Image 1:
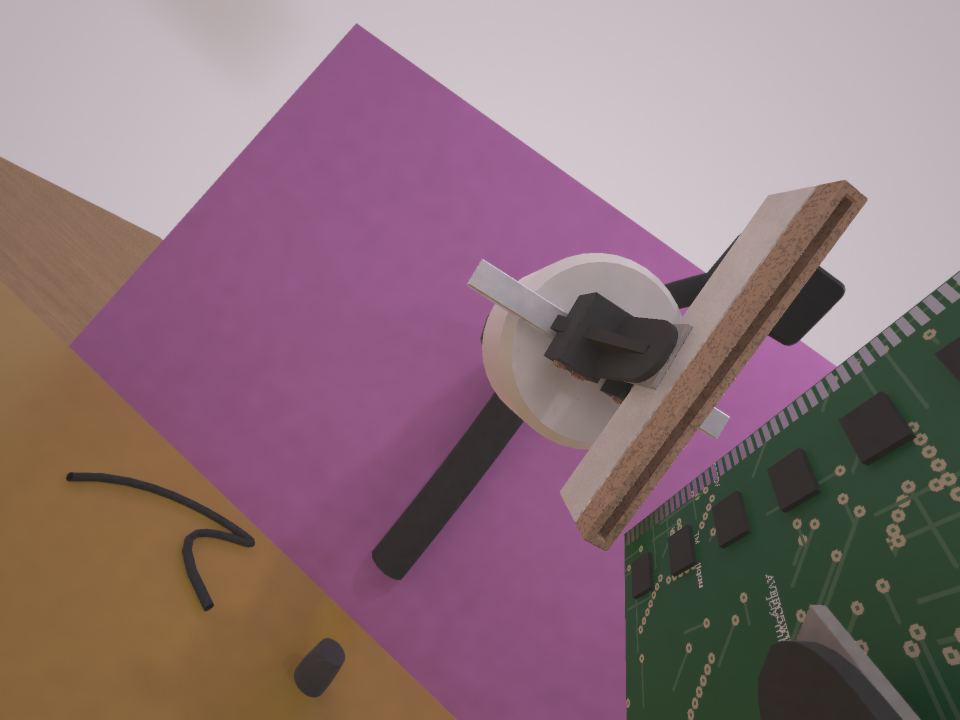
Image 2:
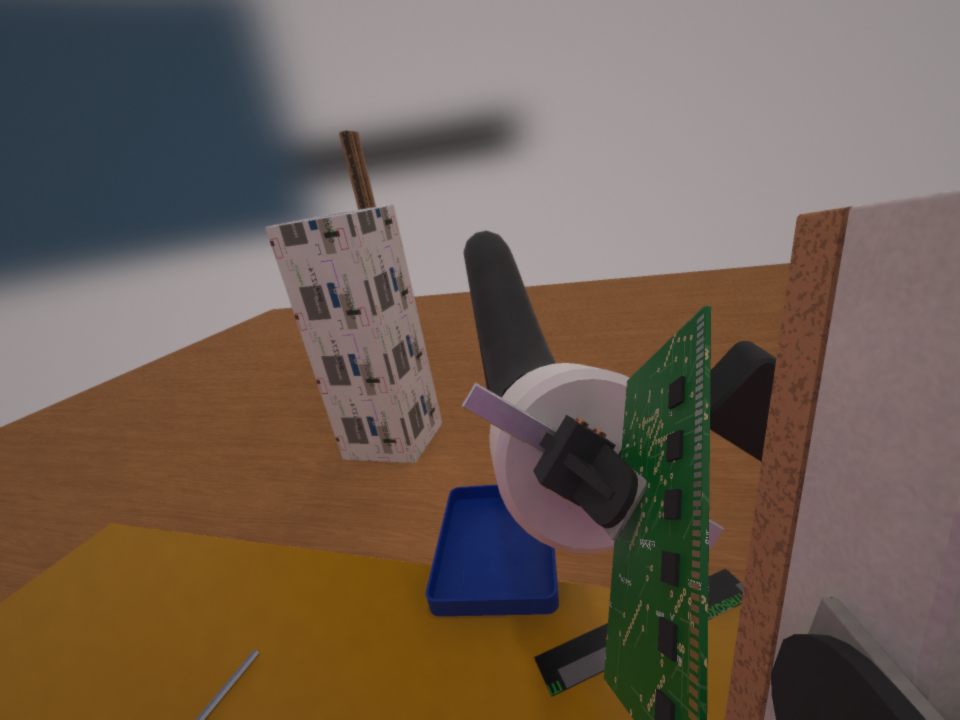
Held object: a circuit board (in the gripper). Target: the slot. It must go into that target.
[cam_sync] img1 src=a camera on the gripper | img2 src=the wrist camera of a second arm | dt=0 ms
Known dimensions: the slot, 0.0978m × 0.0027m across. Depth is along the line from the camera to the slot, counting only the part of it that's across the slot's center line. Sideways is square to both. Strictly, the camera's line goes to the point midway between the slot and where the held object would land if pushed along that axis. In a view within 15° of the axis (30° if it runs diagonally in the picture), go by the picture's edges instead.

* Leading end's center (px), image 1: [768, 424]
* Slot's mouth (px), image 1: [717, 380]
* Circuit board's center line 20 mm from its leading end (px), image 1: [803, 522]
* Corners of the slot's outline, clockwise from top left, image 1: [842, 201], [850, 208], [608, 536], [600, 531]
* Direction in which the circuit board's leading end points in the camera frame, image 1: [0.24, -0.62, 0.75]
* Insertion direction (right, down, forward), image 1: [-0.09, -0.22, 0.97]
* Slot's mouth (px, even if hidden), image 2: [769, 580]
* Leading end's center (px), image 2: [705, 512]
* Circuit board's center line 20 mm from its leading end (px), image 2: [667, 512]
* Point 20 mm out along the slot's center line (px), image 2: [698, 506]
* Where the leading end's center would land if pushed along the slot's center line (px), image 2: [795, 604]
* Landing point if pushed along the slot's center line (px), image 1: [691, 385]
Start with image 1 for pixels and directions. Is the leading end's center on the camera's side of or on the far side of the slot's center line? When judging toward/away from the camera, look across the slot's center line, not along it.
Camera's side
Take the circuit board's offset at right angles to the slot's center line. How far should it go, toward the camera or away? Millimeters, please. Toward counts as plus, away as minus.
-5.2 mm
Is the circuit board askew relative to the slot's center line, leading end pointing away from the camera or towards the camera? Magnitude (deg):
7° away
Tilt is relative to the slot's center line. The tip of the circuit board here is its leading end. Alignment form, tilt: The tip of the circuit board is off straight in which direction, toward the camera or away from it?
The tip is off straight by 7° away from the camera.
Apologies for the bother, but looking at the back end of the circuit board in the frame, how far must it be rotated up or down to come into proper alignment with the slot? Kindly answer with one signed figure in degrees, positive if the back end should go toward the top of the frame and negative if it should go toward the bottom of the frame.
+32°
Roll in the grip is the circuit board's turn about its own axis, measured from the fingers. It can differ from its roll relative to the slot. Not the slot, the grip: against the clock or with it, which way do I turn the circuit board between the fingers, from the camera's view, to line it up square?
against
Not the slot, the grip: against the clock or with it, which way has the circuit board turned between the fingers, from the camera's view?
with
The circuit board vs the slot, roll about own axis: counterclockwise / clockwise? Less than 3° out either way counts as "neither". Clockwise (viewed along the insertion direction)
Counterclockwise
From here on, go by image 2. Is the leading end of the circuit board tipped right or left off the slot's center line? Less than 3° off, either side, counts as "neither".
Right
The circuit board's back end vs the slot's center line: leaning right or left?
Left
